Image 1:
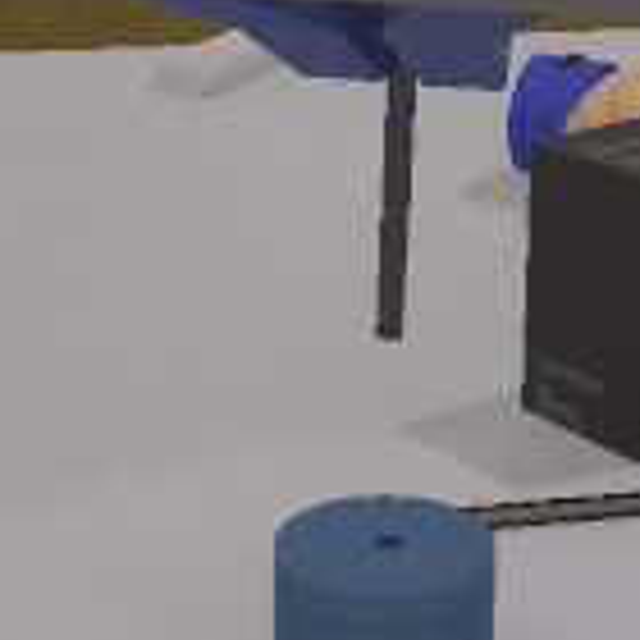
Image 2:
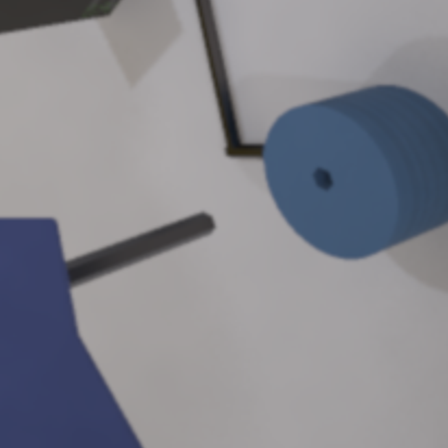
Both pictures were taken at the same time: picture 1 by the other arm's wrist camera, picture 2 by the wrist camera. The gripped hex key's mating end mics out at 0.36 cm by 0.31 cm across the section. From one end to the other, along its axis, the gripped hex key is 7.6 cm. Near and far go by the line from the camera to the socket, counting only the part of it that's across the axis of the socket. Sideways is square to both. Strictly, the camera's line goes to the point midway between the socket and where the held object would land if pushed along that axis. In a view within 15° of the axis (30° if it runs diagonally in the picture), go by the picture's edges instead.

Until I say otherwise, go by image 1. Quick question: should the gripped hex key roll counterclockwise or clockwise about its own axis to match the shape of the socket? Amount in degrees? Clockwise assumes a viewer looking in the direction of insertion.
Unclear from this view: somewhere between 11 degrees clockwise and 17 degrees counterclockwise. I'd look again from closer, or from another side.

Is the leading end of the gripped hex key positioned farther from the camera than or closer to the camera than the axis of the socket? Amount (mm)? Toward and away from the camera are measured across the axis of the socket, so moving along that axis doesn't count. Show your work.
Image 1: tip at (389, 336), socket at (388, 542)
Image 2: tip at (208, 222), socket at (322, 179)
Let g be the gap along the axis, d the offset away from image 1's camera, and s the offset to the right in image 1
s ≈ -0.1 mm
In image 1 it looks 23.6 mm out along the axis: 0.89 g + 0.45 d = 23.6
In image 2 it looks 0.6 mm across the axis (down is positive): -0.49 d - 0.87 s = 0.6
Solving: g = 27.0 mm, d = -1.0 mm
So: 1.0 mm closer

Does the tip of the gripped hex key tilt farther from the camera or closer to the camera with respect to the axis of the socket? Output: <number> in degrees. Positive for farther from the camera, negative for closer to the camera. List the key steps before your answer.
If it were straight, the gripped hex key would be seen about 69° from end-on
It's seen about 63° from end-on
Its tail end leans 69 - 63 = 6° closer to the camera, so its tip points farther from the camera
So: 6

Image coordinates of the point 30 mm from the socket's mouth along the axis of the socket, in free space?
(391, 307)

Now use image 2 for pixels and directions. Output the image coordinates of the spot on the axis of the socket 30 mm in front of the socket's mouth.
(188, 224)

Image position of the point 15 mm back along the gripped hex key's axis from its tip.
(136, 249)

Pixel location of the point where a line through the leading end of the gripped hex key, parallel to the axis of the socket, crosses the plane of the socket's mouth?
(328, 181)

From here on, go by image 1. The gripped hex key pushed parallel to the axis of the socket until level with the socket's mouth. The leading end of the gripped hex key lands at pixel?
(386, 545)
